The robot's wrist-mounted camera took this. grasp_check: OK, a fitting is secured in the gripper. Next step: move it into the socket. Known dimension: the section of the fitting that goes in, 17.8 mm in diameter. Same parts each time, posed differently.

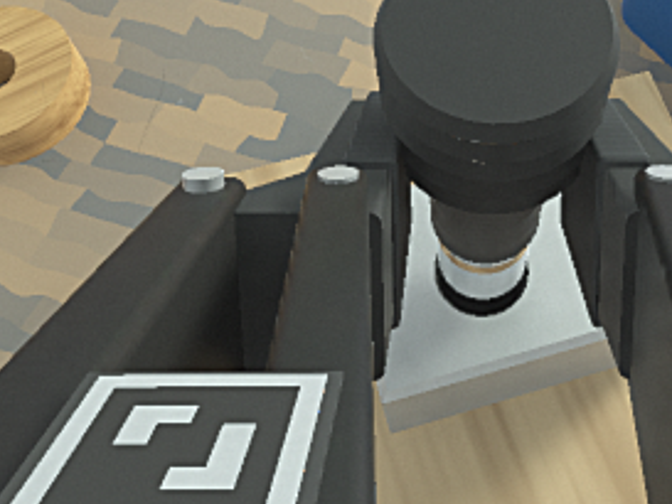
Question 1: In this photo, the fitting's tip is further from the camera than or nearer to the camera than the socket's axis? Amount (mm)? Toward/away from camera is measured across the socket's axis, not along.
0.1 mm further
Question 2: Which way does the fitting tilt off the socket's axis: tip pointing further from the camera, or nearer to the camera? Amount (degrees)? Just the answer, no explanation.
0.1° further
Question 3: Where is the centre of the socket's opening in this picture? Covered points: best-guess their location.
(481, 270)

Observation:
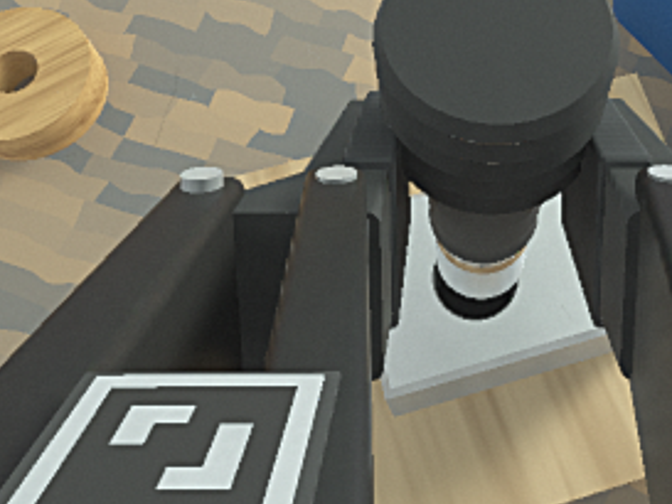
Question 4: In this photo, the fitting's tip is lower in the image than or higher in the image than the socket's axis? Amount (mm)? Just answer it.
2.9 mm lower
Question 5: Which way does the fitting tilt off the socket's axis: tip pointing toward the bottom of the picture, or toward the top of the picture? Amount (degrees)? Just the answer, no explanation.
4.5° down
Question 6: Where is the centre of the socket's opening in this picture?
(475, 277)

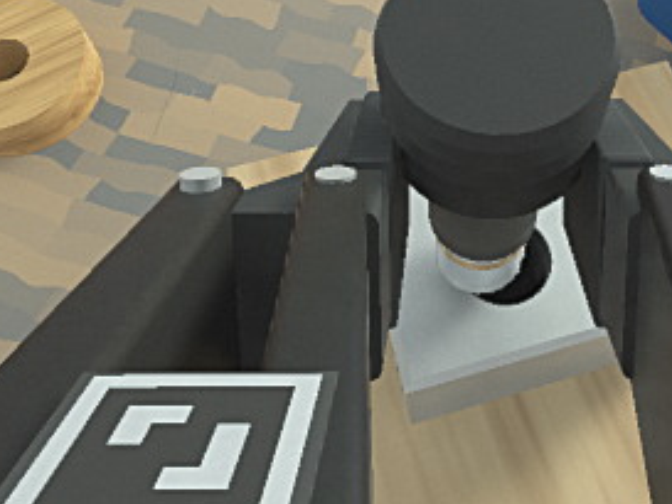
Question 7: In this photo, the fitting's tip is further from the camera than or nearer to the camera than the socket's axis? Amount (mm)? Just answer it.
0.6 mm nearer
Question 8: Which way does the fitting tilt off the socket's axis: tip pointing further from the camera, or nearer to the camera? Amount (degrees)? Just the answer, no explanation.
1.6° further
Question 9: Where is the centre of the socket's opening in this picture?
(504, 259)

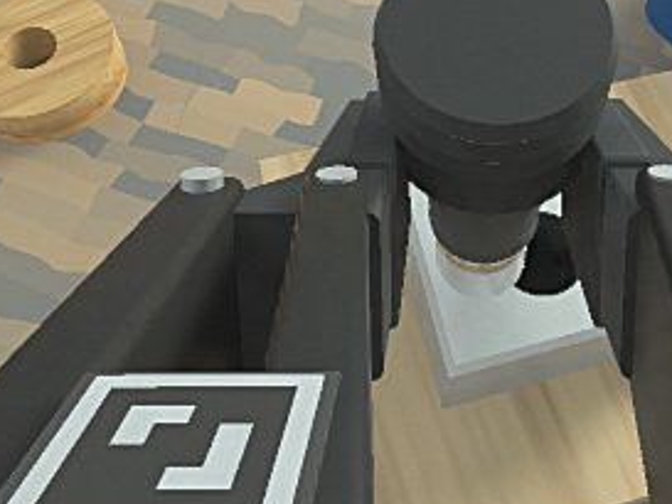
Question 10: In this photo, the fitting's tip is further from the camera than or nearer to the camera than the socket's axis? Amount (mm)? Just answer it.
10.2 mm nearer
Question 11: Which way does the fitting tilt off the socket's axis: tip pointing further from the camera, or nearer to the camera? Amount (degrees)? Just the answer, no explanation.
1.1° further
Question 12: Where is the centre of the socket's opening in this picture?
(540, 252)

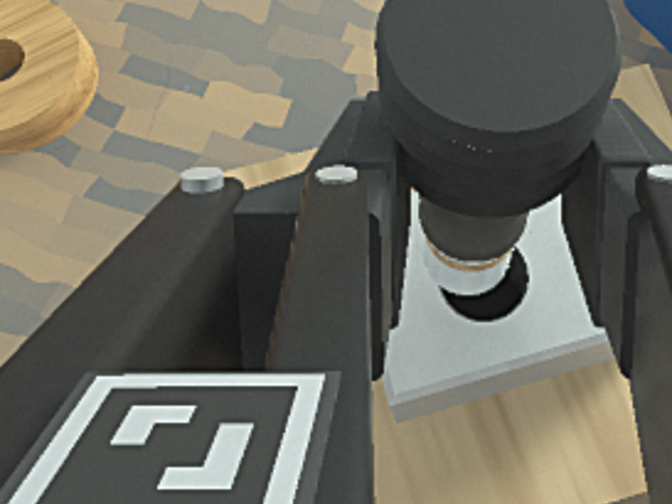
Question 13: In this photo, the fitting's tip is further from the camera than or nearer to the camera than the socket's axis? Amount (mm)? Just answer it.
0.3 mm further
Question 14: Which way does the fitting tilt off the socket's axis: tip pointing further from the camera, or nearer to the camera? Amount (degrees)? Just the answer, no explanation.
3.7° nearer
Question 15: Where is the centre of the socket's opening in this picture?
(483, 276)

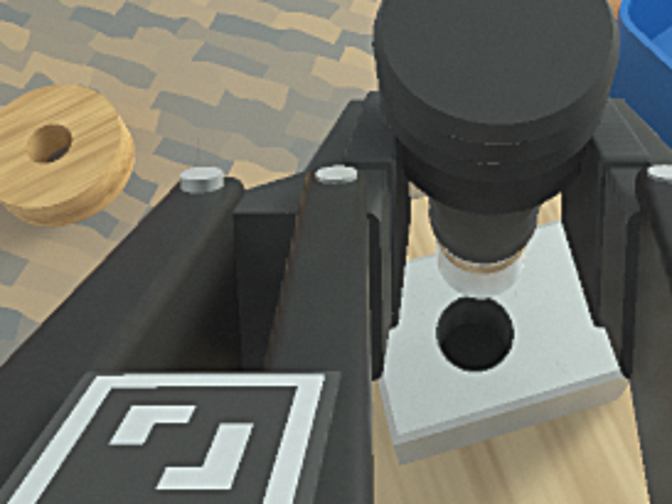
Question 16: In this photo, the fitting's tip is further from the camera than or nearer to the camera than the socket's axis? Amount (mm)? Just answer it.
0.0 mm
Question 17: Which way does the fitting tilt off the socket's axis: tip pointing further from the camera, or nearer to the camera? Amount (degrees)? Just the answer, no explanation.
0.0°
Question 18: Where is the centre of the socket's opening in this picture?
(474, 332)

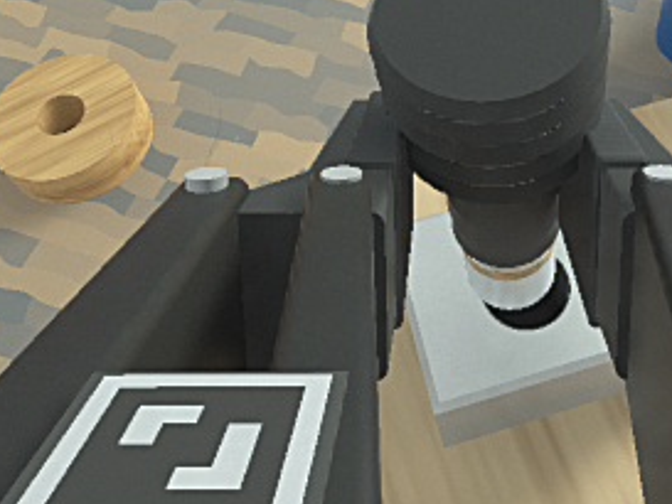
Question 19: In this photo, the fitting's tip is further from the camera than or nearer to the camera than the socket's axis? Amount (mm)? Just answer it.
3.6 mm nearer
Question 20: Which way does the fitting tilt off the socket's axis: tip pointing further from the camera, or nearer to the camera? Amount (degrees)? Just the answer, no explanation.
0.9° nearer
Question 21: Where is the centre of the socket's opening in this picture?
(525, 286)
